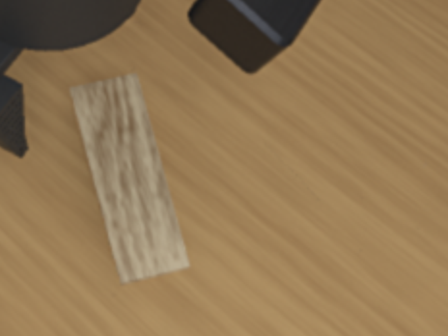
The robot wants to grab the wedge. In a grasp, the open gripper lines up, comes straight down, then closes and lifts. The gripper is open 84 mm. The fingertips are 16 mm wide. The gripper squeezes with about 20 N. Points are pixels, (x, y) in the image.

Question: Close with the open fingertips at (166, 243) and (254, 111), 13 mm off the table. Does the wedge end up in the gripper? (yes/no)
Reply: no
